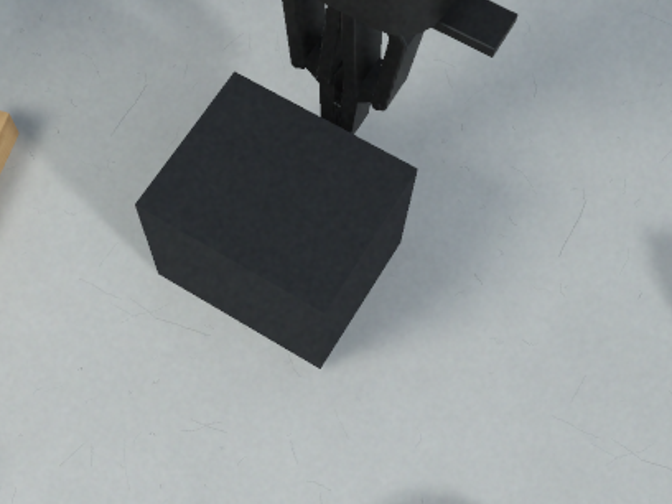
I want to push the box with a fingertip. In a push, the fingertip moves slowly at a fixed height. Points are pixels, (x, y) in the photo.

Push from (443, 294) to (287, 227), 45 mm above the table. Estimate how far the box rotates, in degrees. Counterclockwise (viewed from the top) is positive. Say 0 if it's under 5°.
0
